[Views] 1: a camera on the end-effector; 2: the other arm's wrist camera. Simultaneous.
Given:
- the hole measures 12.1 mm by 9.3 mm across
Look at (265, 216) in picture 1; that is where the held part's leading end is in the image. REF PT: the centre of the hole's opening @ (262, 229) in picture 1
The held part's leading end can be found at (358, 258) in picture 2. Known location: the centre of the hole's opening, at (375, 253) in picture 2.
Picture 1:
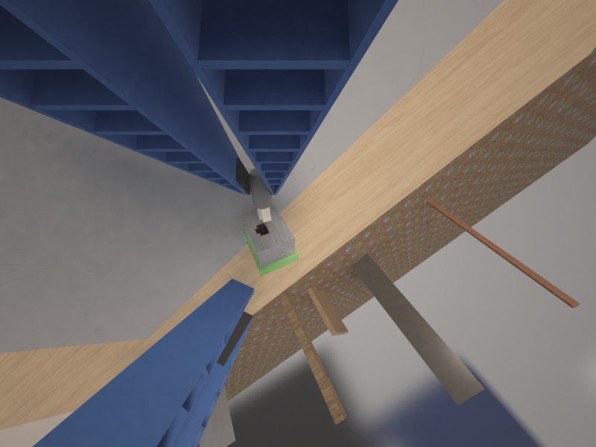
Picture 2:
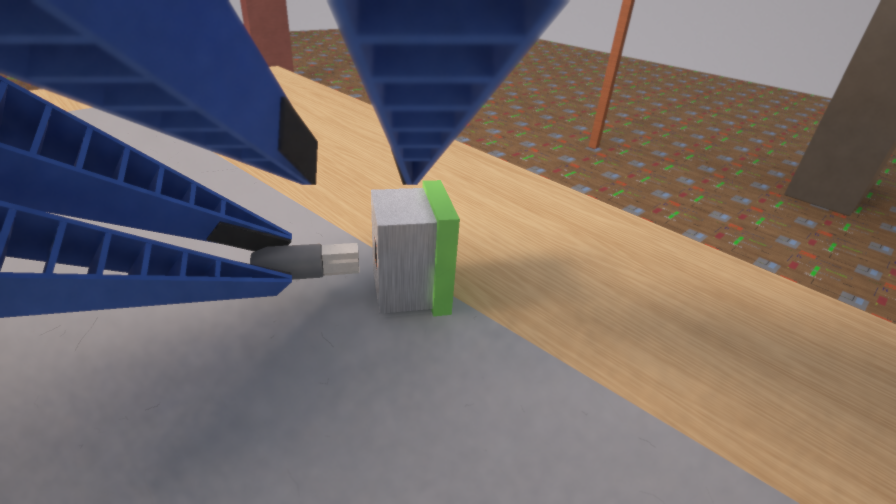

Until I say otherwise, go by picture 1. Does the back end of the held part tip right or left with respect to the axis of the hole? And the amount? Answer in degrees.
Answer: 0 degrees
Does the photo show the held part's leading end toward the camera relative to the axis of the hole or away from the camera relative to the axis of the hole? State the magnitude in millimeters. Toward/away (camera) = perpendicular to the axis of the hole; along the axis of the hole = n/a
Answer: away, 6.6 mm
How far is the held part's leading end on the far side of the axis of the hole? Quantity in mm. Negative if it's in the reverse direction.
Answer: 6.6
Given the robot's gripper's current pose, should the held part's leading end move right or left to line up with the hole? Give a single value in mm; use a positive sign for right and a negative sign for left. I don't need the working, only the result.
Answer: -4.3
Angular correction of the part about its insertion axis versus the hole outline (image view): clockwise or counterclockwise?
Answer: counterclockwise
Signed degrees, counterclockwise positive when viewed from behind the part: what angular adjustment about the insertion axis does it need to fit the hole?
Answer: +6
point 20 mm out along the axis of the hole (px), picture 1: (259, 212)
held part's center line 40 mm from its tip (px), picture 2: (260, 264)
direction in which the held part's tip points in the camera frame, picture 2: [0.97, -0.06, 0.21]
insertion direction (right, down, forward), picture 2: [0.97, -0.06, 0.21]
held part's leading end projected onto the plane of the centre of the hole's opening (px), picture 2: (374, 257)
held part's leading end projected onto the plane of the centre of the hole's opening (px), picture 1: (266, 222)
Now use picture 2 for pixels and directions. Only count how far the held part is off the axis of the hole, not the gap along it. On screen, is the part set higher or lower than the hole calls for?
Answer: lower
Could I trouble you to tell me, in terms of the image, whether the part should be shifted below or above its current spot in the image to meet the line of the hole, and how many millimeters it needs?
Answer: Above, 1.6 mm
